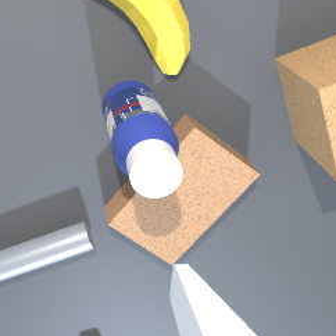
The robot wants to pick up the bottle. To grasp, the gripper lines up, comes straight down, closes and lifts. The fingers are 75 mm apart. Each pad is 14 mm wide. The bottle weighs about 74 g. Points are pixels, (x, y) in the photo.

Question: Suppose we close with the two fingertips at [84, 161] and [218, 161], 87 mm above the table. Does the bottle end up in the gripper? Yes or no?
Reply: Yes
